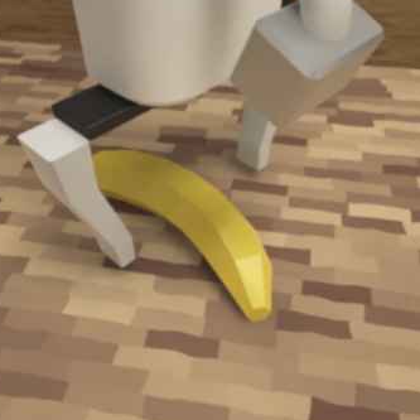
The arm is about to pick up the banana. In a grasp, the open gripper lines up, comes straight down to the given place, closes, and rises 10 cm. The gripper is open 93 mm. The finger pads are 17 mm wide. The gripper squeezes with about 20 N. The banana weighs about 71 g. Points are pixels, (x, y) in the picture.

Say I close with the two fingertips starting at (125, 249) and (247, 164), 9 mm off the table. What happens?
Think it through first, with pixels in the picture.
Way in: clear.
The fingers overlap it by 18 mm from their tips.
Width at the pads: 31 mm
Once gripped, the pads press on it head-on.
Weight: about 71 g
Center of mass: (176, 206), 6 mm horizontally from the middle of where it's gripped
The pads can hold that.
Answer: It's held firmly, and lifts cleanly.
